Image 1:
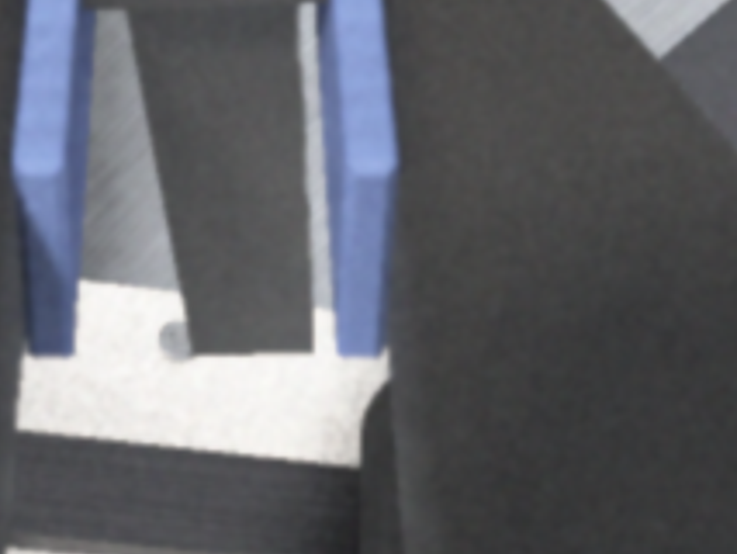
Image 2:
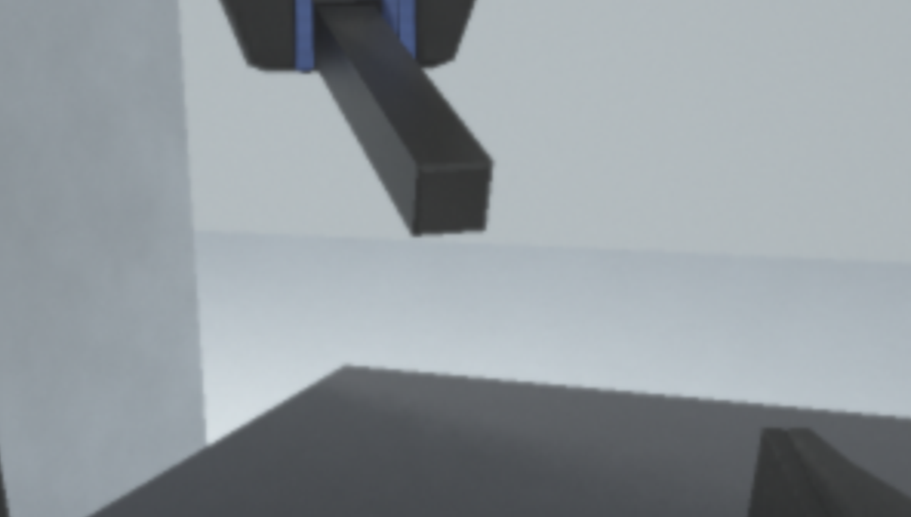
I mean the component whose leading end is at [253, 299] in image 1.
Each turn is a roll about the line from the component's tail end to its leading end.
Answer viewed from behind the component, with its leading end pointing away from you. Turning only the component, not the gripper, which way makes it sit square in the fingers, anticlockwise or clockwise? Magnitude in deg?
0°
